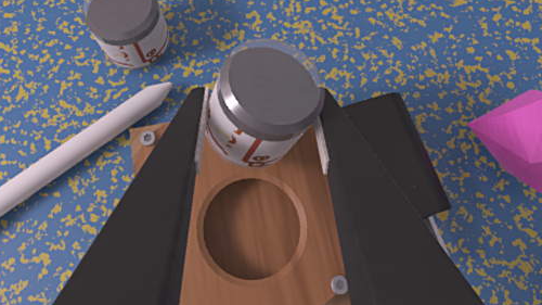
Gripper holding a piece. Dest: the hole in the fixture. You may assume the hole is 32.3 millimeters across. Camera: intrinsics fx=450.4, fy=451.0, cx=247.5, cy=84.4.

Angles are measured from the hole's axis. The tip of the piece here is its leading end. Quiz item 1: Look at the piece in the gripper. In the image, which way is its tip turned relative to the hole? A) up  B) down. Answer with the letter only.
B
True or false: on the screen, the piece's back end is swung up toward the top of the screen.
True
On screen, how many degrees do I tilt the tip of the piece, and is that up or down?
7°, up
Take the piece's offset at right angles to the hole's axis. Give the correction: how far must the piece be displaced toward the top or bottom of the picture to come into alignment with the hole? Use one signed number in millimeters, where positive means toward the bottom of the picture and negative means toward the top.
+30.5 mm
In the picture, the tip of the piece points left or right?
left
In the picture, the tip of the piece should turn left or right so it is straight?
right
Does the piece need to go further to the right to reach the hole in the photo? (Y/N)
Y
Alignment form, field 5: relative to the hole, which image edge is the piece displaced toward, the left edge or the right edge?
Left edge
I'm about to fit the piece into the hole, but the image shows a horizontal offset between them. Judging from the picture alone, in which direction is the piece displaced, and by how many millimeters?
Left, 1.3 mm.
